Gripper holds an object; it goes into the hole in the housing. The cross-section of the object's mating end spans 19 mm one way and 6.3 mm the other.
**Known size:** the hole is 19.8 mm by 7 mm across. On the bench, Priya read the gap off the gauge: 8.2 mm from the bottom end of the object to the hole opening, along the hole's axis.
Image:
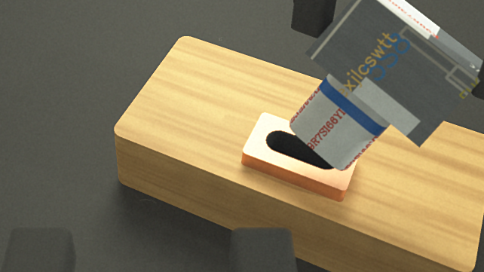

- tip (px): (316, 146)
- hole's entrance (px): (302, 149)
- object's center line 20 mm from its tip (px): (366, 91)
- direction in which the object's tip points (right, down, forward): [-0.50, 0.72, 0.48]
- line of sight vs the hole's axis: 39.6°
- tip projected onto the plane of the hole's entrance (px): (311, 165)
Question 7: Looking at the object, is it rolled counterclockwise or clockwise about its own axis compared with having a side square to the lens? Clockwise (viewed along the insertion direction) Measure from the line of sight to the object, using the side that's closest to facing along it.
counterclockwise
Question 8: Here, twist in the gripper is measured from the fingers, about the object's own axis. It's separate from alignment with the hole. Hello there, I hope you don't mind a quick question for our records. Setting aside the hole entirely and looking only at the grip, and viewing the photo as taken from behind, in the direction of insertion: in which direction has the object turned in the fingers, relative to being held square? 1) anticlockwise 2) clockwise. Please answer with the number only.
1
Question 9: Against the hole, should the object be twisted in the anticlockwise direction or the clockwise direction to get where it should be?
anticlockwise
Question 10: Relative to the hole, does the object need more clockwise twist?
No.
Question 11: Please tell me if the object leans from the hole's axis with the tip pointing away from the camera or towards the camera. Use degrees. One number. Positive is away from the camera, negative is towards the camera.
-20.5
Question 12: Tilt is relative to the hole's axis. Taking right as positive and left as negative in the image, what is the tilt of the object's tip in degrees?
-23.8°
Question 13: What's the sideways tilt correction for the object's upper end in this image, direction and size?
Left, 23.8°
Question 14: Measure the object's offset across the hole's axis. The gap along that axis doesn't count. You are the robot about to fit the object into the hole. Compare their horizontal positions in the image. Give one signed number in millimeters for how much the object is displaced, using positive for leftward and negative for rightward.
-3 mm
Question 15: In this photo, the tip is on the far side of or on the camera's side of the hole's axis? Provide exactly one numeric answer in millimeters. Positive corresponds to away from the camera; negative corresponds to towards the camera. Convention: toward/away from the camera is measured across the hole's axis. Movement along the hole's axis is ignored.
-4
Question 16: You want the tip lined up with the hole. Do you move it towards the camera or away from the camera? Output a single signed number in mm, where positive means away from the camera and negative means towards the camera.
4
